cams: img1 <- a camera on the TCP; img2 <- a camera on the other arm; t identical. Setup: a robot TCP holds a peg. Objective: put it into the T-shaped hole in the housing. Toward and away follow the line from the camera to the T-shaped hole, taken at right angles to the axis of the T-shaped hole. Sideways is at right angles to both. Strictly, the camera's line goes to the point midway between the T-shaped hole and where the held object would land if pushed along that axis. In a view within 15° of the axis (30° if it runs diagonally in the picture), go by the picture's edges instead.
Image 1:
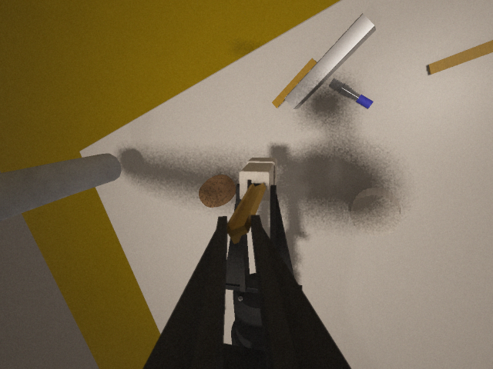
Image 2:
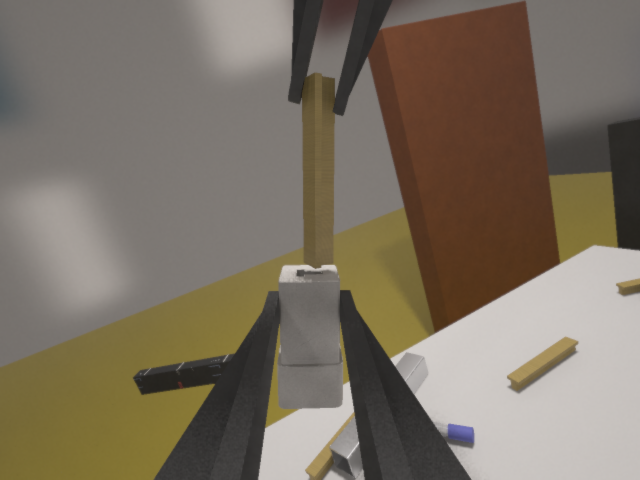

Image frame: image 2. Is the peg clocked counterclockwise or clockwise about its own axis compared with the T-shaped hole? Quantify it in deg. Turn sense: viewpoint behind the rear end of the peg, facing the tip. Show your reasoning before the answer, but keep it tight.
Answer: Across its tip, its midline runs from (309, 265) to (330, 262)
Matched to the T-shaped hole, that would run from (307, 264) to (332, 263)
So it's rolled about 28° counterclockwise
Final answer: counterclockwise, 28°
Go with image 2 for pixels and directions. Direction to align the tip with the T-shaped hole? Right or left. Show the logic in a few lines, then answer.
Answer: Tip at (320, 263), T-shaped hole at (309, 272)
Gap along the axis ≈ 3.8 mm
Pushed straight in, it lands at (320, 272)
Its miss has a component of 10.8 px right
Scale that way ≈ 2.3 px/mm
Offset = 10.8 / 2.3 = 4.7 mm
Final answer: left
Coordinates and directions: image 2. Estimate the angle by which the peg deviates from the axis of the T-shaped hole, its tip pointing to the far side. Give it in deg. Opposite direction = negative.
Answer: 1
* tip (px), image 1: (259, 188)
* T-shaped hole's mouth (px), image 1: (254, 186)
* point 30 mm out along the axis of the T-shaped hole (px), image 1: (246, 198)
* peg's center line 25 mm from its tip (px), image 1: (253, 199)
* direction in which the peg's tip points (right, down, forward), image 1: [0.20, -0.30, 0.93]
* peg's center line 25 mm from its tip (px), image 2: (320, 206)
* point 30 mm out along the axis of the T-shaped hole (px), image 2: (308, 203)
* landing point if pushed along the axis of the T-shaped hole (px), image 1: (259, 186)
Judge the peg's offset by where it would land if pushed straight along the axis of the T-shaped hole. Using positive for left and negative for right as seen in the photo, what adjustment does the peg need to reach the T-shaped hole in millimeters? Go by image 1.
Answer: +4.2 mm
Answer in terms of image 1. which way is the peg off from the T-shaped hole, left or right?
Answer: right
